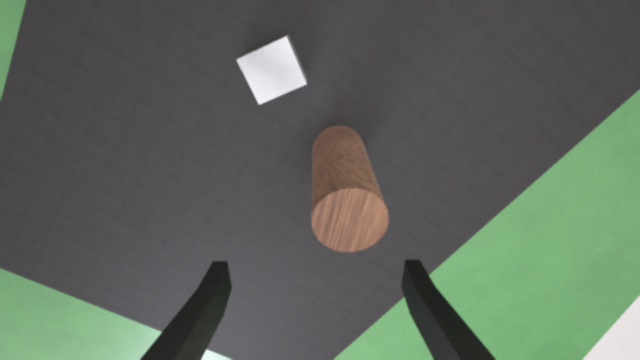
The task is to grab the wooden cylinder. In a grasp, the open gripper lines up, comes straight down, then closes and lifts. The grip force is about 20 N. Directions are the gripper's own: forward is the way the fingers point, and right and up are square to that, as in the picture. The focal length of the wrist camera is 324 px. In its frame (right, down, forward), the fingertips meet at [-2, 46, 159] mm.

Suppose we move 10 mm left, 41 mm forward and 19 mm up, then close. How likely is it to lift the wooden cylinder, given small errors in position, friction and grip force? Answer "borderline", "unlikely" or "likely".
unlikely

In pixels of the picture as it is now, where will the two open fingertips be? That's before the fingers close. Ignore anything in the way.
[224, 198] and [372, 197]
